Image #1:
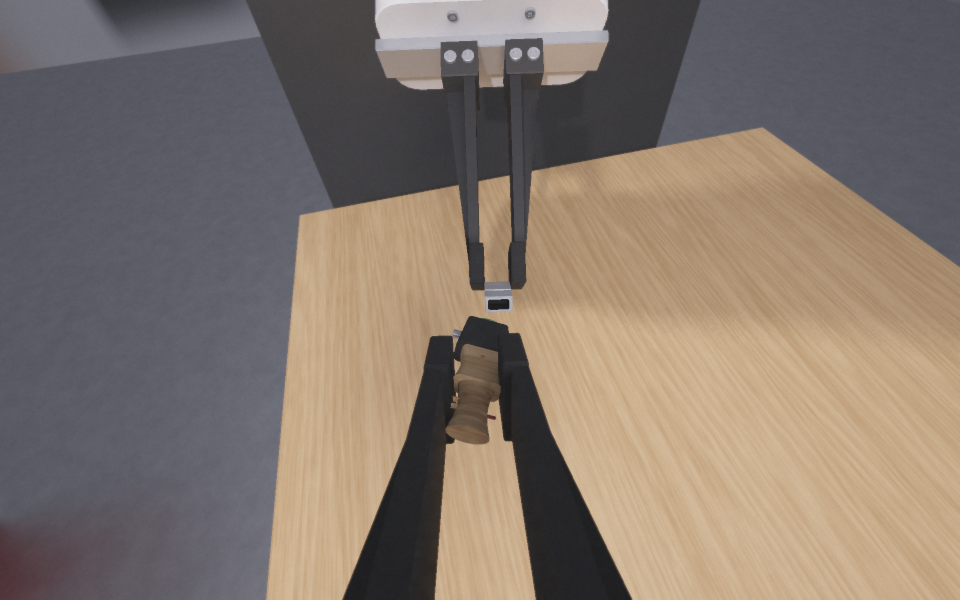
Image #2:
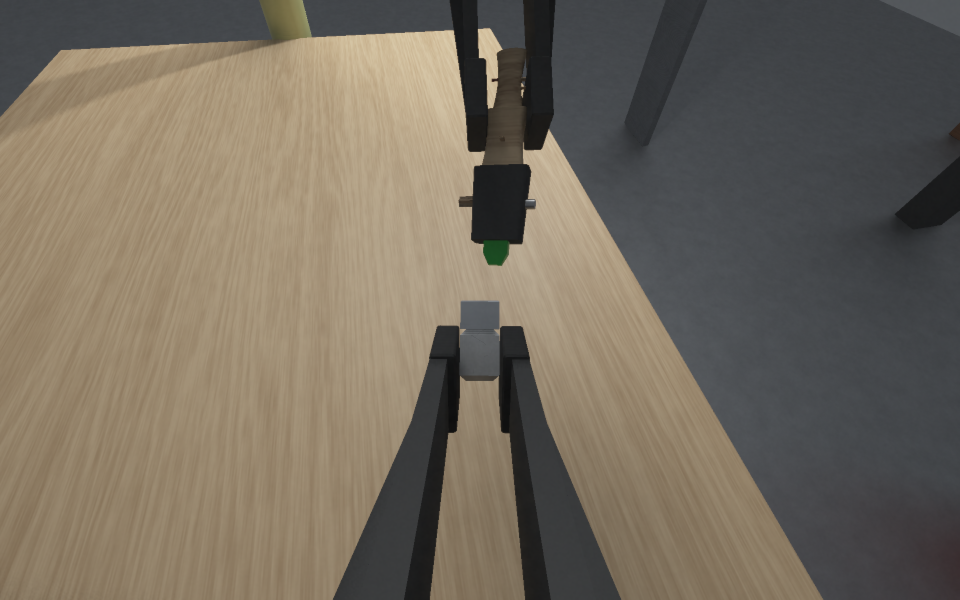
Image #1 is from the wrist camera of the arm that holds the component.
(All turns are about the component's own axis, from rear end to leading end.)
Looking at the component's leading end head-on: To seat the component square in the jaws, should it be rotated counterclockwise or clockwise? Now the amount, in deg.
16° clockwise
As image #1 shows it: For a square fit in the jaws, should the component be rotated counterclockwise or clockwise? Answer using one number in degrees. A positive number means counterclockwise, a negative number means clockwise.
16
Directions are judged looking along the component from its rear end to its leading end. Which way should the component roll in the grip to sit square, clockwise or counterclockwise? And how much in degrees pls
16° counterclockwise
